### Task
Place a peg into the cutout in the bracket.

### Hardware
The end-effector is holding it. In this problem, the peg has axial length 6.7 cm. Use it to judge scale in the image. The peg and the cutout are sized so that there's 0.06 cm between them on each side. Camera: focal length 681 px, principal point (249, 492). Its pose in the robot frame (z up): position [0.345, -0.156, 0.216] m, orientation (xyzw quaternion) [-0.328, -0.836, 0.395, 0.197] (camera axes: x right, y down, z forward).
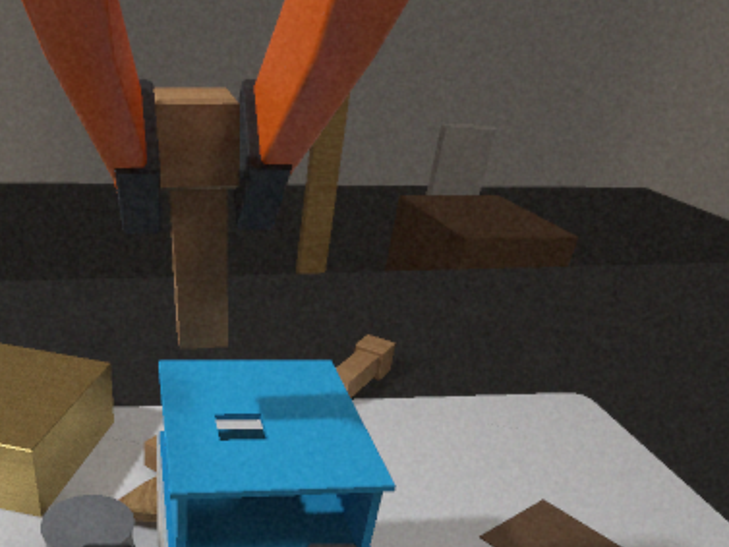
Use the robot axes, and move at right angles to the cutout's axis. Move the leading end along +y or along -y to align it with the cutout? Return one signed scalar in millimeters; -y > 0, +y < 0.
-16
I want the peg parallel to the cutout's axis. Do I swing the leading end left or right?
Left
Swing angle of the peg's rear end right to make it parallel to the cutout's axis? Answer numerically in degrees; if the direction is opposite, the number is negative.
3
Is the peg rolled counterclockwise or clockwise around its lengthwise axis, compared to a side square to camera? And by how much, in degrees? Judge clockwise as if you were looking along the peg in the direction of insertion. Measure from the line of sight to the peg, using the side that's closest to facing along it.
Counterclockwise, 4°
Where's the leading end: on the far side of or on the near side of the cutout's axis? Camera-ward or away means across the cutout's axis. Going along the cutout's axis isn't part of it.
Far side
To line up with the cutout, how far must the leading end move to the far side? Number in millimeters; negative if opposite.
-8
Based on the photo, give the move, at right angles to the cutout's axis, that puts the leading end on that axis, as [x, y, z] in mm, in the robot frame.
[-4.1, 15.8, 0.0]
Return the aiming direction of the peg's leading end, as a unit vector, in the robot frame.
[-0.04, 0.04, -1.00]
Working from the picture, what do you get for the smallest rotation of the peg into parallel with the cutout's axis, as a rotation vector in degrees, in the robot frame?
[-2, -2, 0]
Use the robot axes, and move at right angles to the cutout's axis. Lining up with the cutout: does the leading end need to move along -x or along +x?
-x
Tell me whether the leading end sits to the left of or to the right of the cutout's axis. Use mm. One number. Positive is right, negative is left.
-14
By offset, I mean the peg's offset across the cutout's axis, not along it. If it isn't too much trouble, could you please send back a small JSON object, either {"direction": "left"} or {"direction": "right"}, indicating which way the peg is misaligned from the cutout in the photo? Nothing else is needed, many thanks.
{"direction": "left"}
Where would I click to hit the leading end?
(201, 337)
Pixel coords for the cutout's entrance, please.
(240, 426)
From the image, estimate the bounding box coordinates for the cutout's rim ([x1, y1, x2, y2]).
[214, 413, 268, 440]
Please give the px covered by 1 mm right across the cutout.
3.0
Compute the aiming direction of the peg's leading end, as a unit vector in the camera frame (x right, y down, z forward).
[-0.01, 0.79, 0.61]
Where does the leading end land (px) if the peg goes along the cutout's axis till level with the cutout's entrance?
(199, 410)
